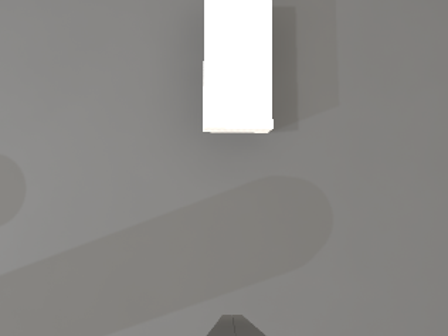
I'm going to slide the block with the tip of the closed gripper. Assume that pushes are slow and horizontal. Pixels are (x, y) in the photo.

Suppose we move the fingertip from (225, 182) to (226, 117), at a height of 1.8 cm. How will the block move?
It slides along with almost no turn.
